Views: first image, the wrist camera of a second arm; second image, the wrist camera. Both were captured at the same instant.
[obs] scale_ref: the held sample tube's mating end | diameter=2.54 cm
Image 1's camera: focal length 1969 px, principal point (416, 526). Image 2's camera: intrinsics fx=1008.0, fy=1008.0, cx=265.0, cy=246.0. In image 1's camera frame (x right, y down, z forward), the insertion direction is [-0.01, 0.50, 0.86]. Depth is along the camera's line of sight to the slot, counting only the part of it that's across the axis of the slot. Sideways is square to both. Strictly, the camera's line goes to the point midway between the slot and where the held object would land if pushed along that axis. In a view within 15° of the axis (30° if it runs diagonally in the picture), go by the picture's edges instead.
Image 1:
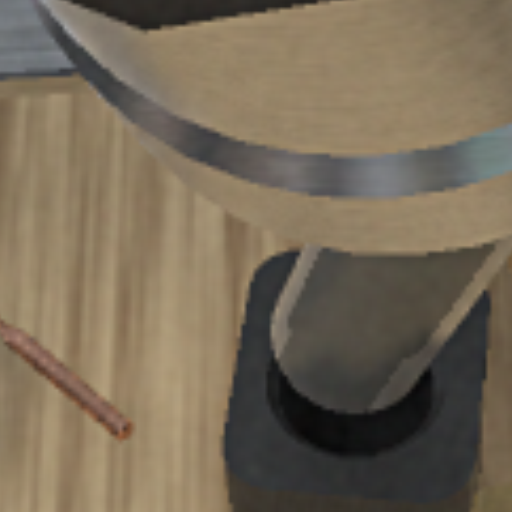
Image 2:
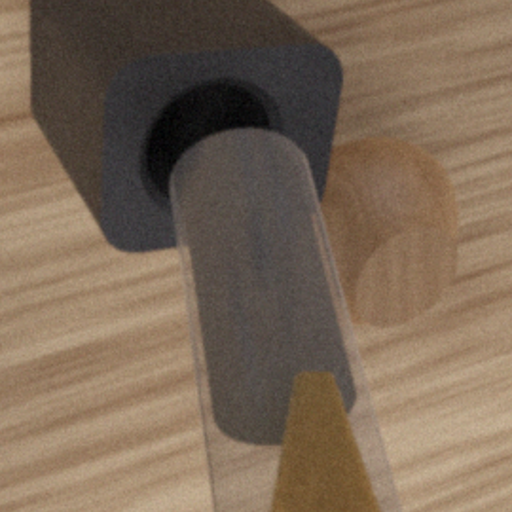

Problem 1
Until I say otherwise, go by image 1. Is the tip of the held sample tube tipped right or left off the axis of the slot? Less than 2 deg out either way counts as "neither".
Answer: Left

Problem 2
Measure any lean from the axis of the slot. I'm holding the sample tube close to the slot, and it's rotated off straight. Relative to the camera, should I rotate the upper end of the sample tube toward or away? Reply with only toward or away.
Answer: away

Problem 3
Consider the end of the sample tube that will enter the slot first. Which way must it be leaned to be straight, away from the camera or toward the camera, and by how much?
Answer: Toward the camera, 16°

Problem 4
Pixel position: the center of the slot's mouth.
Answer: (356, 381)

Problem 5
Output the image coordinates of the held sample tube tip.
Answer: (348, 338)

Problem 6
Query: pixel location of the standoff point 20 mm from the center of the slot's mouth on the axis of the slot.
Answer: (354, 309)

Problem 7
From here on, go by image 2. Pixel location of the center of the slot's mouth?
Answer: (213, 151)

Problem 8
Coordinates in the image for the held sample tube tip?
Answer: (239, 178)

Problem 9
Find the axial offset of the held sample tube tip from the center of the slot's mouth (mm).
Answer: 12.5

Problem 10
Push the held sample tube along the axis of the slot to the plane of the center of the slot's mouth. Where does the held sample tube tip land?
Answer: (212, 146)

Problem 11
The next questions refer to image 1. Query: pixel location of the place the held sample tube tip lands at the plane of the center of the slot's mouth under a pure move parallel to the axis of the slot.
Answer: (350, 383)
